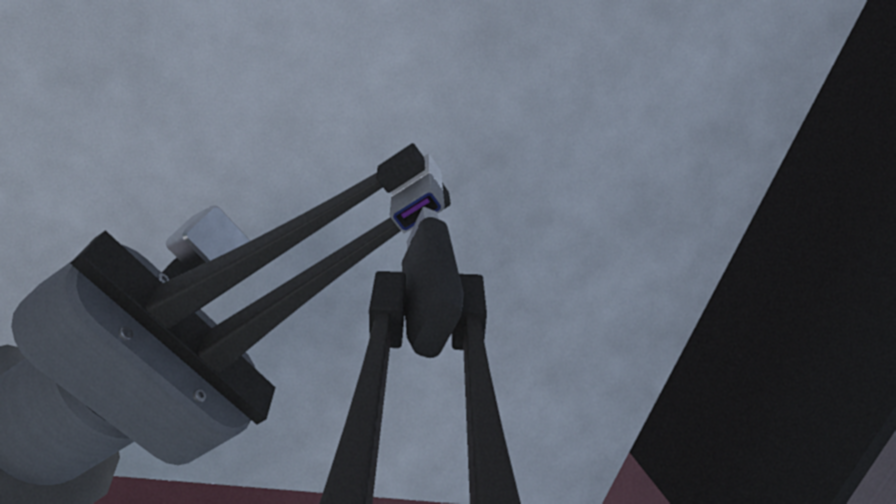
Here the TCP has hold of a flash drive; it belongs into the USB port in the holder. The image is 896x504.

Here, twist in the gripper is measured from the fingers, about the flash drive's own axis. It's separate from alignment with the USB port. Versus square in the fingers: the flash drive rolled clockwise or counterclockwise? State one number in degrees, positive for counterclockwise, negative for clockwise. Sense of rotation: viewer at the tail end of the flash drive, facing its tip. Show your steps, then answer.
Across its tip, its midline runs from [414, 224] to [428, 229]
Square in the fingers, that would run from [413, 227] to [429, 227]
So it's rolled about 23° clockwise
Final answer: -23
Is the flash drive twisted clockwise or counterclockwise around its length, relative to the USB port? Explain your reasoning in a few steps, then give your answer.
Across its tip, its midline runs from [414, 224] to [428, 229]
Matched to the USB port, that would run from [417, 221] to [426, 232]
So it's rolled about 31° counterclockwise
Final answer: Counterclockwise
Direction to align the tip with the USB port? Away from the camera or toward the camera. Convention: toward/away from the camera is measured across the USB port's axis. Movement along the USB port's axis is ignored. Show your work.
Tip at [421, 227], USB port at [417, 211]
Gap along the axis ≈ 11.8 mm
Pushed straight in, it lands at [421, 209]
Its miss has a component of 2.1 px toward the camera
Scale that way ≈ 3.0 px/mm
Offset = 2.1 / 3.0 = 0.7 mm
Final answer: Away
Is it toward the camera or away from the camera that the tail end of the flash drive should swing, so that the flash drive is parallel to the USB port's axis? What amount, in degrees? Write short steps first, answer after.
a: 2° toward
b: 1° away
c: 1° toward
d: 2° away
Tip at [421, 227]
50 mm back along its center line: [435, 324]
If it were straight, that would be at [424, 332]
The difference has a component of 6.8 px toward the camera
At about 3.82 px/mm, that's 6.8 / 3.82 = 1.8 mm
Its tail end leans asin(1.8 / 50) = 2° that way, so its tip points away from the camera
Final answer: d
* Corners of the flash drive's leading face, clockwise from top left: [423, 206], [437, 212], [420, 247], [406, 241]
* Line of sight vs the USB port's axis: 25°
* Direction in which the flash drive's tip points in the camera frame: [-0.10, -0.46, 0.88]
